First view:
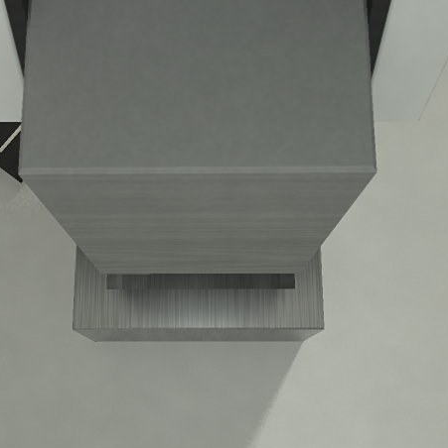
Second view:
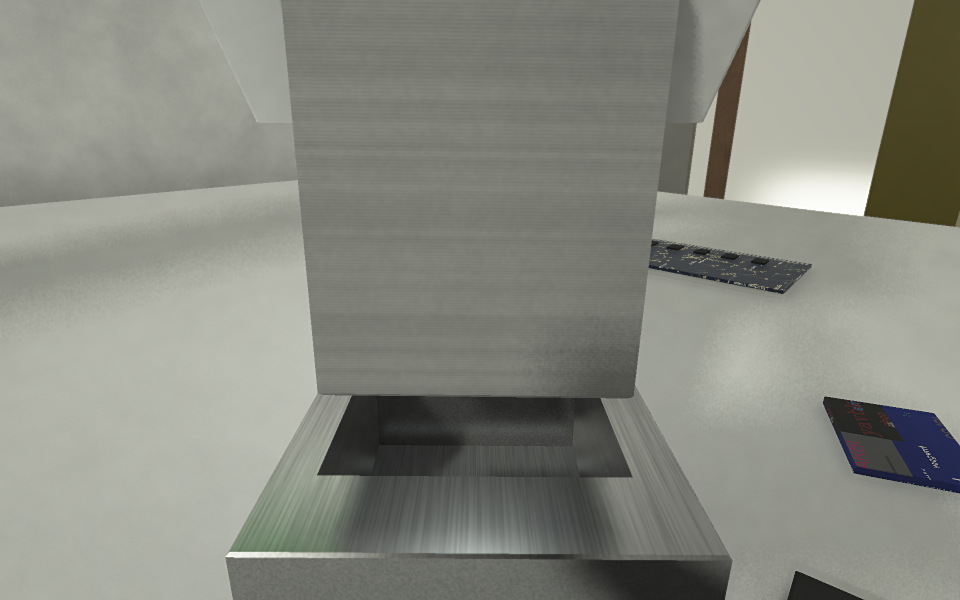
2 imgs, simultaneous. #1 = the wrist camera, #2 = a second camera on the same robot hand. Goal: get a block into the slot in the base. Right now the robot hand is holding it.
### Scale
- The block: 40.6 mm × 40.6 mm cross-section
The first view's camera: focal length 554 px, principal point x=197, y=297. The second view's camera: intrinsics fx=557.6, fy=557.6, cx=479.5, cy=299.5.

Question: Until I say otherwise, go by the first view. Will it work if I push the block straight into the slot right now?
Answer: Yes. It's lined up and straight, so slide it straight in.

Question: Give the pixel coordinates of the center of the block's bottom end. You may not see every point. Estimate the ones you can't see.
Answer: x=200, y=180

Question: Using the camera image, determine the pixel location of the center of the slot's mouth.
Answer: x=200, y=199

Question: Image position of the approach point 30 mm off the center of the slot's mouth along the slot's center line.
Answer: x=199, y=140

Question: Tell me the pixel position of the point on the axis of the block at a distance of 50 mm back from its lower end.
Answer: x=197, y=24

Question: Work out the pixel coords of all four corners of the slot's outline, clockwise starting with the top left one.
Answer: x=111, y=115, x=289, y=114, x=295, y=288, x=106, y=289

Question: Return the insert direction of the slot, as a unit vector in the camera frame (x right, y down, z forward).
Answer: [0.01, 0.18, 0.98]

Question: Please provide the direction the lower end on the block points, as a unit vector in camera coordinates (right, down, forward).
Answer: [0.01, 0.18, 0.98]

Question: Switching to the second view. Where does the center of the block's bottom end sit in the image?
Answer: x=476, y=337

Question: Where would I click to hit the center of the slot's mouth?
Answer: x=476, y=398

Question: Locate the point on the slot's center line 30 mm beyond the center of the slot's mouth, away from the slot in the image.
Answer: x=477, y=223

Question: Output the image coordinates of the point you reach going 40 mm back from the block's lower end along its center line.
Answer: x=479, y=73

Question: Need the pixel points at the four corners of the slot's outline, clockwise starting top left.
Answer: x=373, y=346, x=579, y=347, x=633, y=477, x=316, y=475

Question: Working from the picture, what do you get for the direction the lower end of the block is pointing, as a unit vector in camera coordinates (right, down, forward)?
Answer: [-0.01, 0.94, 0.33]

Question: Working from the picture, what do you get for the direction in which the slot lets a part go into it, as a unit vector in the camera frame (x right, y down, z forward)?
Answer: [-0.01, 0.94, 0.33]

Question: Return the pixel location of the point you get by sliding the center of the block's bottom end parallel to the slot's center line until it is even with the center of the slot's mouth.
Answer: x=476, y=398

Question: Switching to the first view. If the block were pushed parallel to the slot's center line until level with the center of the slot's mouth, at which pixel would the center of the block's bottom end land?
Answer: x=200, y=199

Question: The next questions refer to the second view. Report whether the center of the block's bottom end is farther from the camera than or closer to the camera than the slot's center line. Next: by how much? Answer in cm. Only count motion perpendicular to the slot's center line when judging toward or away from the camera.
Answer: 0.00 cm
